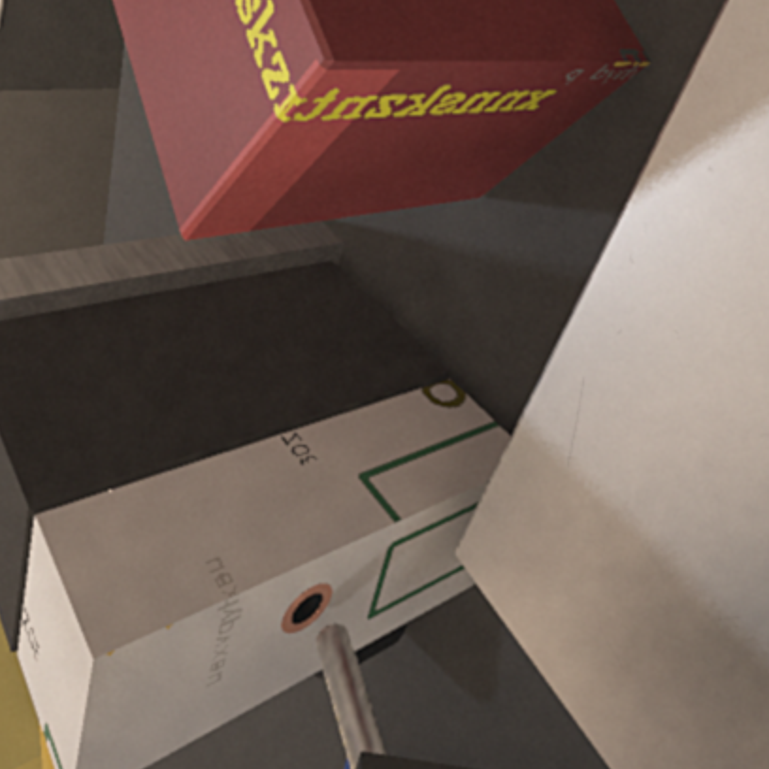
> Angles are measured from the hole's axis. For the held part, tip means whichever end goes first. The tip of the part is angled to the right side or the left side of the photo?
It is angled to the right side.

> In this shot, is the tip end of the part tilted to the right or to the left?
It's tilted to the right.

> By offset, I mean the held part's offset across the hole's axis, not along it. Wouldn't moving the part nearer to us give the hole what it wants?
Yes

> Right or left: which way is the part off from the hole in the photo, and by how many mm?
Right, 0.7 mm

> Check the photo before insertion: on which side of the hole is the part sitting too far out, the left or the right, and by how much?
The right, 0.7 mm

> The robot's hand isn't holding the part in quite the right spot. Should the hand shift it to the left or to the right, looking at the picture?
It should shift it to the left.

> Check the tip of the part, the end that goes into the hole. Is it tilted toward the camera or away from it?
Away from it

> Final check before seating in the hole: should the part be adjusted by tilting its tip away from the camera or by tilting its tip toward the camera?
It should be adjusted by tilting its tip 6° toward the camera.
